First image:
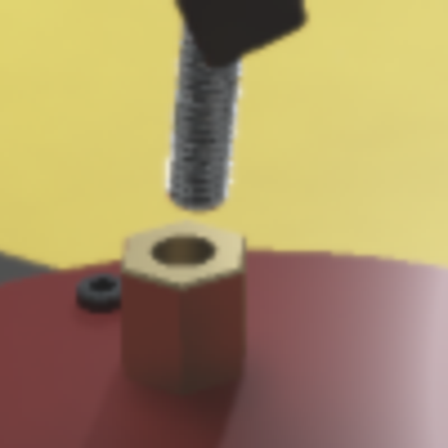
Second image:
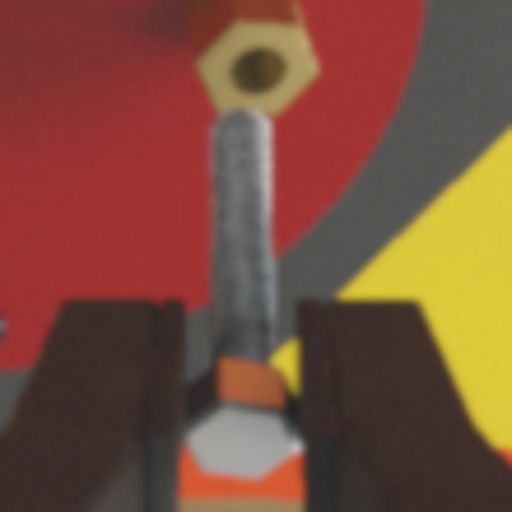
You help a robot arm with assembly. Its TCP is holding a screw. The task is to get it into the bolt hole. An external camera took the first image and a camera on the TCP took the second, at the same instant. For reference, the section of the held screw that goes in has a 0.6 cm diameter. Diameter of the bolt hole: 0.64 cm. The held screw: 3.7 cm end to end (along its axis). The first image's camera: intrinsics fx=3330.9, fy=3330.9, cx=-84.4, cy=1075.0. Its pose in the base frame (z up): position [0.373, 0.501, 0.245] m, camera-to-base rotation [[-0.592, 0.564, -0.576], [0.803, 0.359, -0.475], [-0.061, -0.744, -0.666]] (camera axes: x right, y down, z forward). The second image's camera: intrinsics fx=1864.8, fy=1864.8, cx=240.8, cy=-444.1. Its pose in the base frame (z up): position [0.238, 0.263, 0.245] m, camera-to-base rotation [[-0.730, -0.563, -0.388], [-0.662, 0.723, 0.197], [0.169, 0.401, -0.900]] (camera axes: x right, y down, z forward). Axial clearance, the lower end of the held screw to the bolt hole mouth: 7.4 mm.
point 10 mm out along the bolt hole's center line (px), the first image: (182, 155)

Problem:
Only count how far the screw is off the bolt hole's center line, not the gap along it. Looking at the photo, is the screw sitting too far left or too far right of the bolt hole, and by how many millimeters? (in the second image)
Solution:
Too far left, 3.2 mm

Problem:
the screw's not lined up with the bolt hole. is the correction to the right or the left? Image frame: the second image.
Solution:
to the right

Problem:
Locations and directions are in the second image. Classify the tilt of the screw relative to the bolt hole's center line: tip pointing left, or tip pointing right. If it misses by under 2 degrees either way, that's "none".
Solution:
right

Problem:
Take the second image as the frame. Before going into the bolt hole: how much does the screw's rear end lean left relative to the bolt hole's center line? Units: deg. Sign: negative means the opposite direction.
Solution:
10
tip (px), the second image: (240, 127)
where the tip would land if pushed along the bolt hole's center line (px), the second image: (229, 80)
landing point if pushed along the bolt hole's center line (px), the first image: (197, 265)

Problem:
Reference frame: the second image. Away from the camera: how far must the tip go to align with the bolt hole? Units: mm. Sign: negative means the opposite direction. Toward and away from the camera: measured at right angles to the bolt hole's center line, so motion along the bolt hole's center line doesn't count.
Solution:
-0.2
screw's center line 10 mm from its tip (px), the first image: (205, 104)
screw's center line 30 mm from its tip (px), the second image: (240, 374)
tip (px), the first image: (196, 195)
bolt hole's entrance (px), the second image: (258, 71)
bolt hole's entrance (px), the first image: (183, 251)
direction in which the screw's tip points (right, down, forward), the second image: [0.00, -0.46, 0.89]

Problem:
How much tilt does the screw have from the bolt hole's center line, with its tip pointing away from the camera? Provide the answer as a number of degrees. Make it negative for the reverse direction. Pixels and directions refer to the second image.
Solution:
-1
